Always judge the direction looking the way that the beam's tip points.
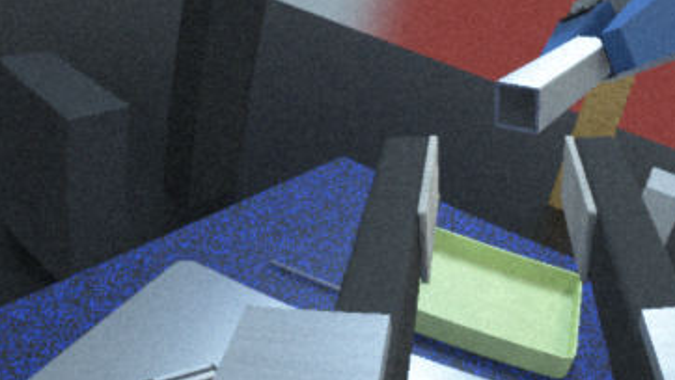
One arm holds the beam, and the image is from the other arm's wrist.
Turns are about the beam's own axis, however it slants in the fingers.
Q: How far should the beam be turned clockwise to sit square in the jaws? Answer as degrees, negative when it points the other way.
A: 26
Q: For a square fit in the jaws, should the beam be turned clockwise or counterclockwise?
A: Clockwise
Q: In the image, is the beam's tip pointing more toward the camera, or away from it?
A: Toward
